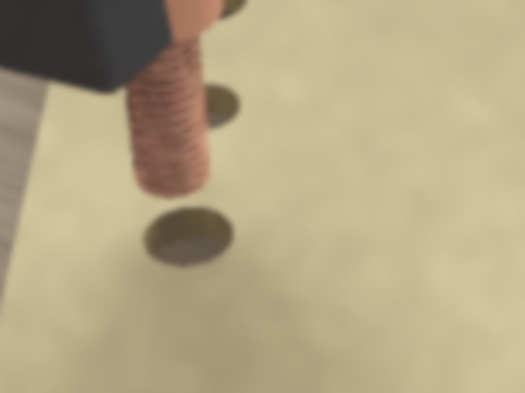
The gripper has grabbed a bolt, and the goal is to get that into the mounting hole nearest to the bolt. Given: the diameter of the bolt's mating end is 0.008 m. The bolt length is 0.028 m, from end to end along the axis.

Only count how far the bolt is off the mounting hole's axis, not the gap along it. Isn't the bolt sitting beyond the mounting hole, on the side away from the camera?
Yes

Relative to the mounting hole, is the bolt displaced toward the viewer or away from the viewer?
Away from the viewer

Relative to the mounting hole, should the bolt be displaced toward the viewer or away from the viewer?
Toward the viewer

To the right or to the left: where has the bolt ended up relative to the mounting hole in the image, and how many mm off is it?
To the left, 0.8 mm

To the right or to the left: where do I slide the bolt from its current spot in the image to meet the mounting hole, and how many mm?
To the right, 0.8 mm
